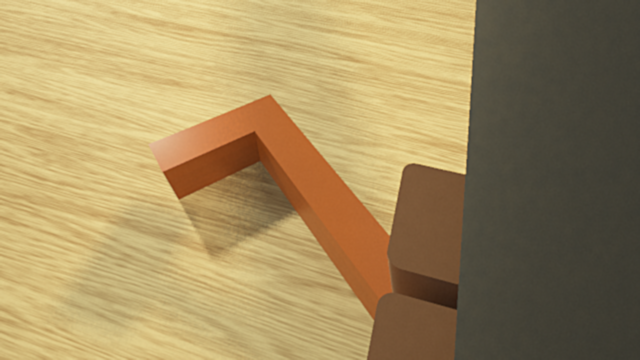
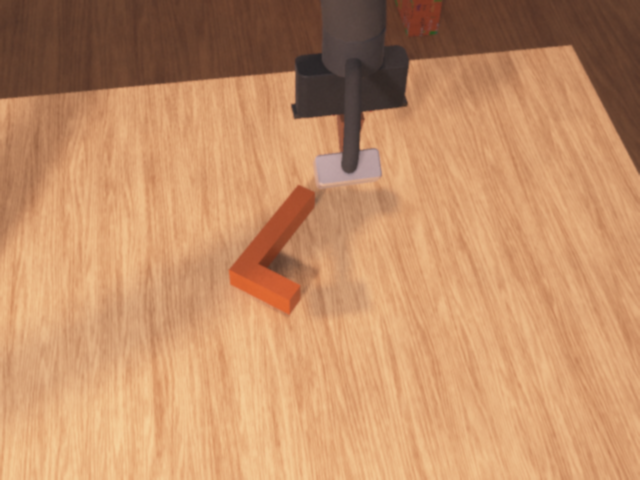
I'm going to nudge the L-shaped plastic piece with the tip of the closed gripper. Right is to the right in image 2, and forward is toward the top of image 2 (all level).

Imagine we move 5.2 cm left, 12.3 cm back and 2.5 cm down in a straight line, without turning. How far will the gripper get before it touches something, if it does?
All the way
